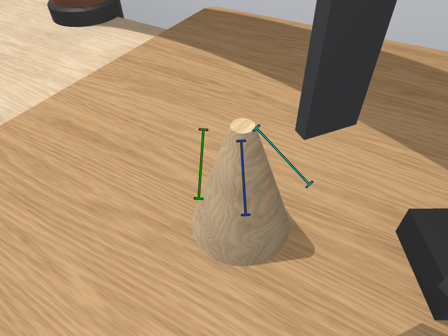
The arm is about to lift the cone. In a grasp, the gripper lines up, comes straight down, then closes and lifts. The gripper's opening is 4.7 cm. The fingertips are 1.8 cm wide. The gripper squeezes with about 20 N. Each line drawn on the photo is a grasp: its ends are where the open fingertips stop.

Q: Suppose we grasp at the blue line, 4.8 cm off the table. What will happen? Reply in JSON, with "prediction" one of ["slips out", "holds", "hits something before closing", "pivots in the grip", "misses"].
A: {"prediction": "holds"}
